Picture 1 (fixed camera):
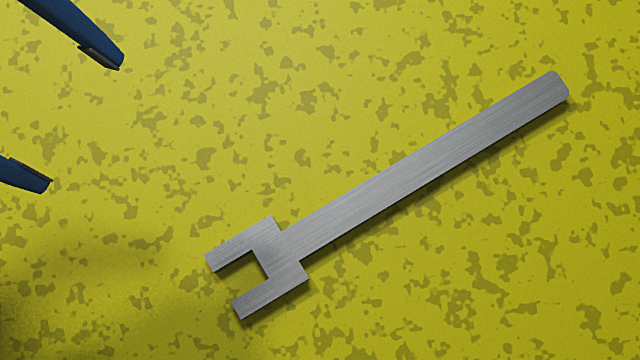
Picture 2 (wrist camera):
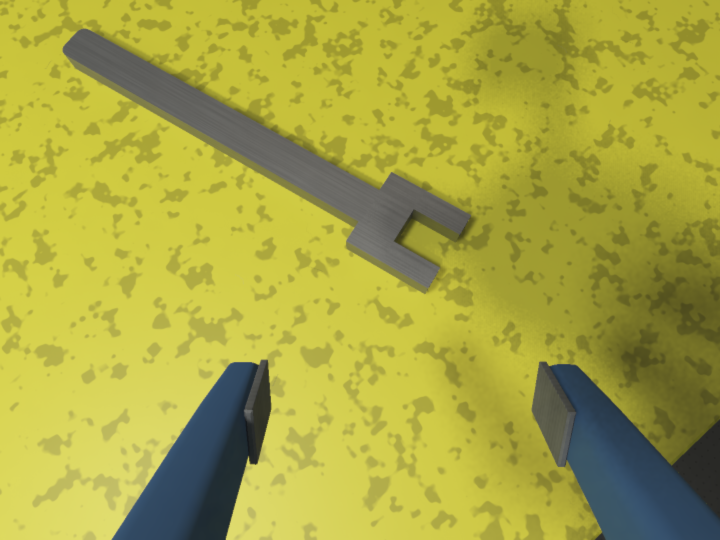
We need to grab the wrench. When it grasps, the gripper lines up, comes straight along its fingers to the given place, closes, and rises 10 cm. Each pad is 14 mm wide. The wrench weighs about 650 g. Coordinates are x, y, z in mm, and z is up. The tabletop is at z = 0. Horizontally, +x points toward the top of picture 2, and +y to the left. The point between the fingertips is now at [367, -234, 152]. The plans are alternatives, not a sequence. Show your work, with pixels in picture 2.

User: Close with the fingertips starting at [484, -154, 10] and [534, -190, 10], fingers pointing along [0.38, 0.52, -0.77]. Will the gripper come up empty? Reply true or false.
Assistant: Open fingertips: [233, 190] and [301, 113]
Their height above the table: 10 mm
Way in: clear.
The fingers overlap it by 10 mm from their tips.
Width at the pads: 22 mm
Once gripped, the pads press on it about 5° from head-on.
Weight: about 650 g
Center of mass: [267, 153]
The pads can hold that.
Answer: false

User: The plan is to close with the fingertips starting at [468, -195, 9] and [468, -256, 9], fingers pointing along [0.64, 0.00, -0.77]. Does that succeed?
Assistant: Open fingertips: [306, 217] and [418, 218]
Their height above the table: 9 mm
Way in: a finger hits the wrench at [431, 218].
Answer: No.

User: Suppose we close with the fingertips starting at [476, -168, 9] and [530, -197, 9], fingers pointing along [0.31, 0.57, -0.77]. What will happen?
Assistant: Open fingertips: [258, 203] and [313, 119]
Their height above the table: 9 mm
Way in: clear.
The fingers overlap it by 10 mm from their tips.
Width at the pads: 22 mm
Once gripped, the pads press on it head-on.
Weight: about 650 g
Center of mass: [267, 153]
The pads can hold that.
Answer: It's held firmly, and lifts cleanly.
